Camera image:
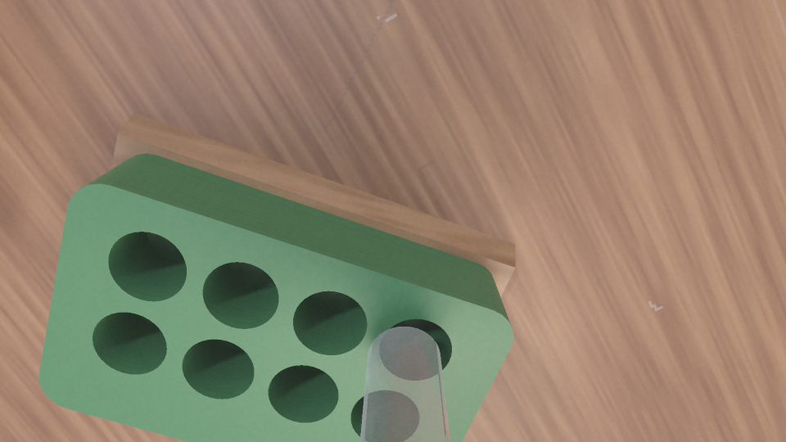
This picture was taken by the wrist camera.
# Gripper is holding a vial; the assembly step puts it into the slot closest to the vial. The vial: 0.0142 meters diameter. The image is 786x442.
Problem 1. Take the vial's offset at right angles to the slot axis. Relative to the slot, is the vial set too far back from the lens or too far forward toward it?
Too far forward toward the lens, 1.8 mm.

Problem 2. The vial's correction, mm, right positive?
2.4 mm

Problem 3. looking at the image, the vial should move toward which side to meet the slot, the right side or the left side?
the right side
